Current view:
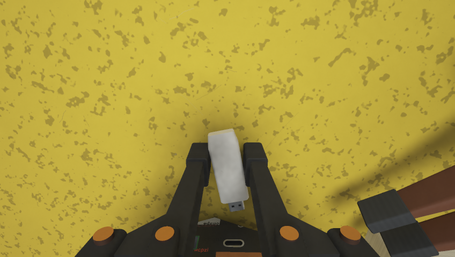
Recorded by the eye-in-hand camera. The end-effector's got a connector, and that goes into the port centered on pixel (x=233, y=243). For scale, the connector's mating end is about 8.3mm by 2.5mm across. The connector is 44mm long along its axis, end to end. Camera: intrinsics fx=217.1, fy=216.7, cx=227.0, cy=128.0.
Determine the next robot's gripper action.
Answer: Tilt the connector's back end 9.0 deg to the right and 2.2 deg nearer to the camera, pivoting on its leading end. Roll it 3.3 deg clockwise, as seen from its back end. Shift the connector 2.5 mm to the left and 12.5 mm nearer to the camera. Then guide it straight in.
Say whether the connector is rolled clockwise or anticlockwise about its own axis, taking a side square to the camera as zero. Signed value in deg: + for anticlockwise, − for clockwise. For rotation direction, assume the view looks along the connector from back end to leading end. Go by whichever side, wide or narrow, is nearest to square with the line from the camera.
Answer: -5.4
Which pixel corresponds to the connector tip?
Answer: [237, 209]
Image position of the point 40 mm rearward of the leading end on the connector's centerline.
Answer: [222, 140]
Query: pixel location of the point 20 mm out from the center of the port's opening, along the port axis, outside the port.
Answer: [232, 209]
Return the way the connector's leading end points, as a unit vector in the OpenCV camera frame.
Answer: [0.19, 0.94, 0.28]
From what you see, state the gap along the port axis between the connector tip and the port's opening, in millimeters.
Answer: 9.7 mm
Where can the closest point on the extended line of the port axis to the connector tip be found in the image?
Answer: [233, 227]
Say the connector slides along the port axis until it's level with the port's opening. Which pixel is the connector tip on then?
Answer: [237, 224]
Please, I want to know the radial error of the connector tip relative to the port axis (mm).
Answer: 12.7 mm
